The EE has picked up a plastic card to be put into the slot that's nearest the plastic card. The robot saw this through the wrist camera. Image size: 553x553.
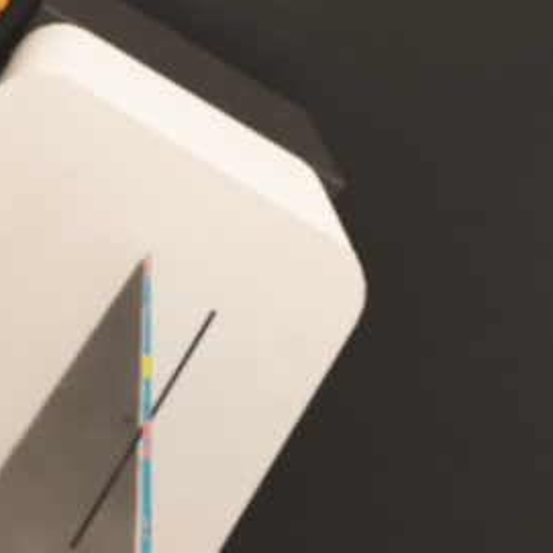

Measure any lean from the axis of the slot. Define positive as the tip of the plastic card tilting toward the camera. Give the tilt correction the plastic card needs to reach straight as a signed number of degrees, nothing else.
2.2
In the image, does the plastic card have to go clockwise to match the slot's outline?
Yes.
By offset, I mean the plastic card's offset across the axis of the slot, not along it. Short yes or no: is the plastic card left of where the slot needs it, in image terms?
No
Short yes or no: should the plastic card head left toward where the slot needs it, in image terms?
Yes
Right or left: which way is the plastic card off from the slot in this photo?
It's off to the right.
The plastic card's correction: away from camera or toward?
Away from the camera.
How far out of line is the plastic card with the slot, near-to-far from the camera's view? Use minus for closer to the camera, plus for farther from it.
-7.9 mm
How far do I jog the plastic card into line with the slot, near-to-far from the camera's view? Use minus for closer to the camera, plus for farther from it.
+7.9 mm
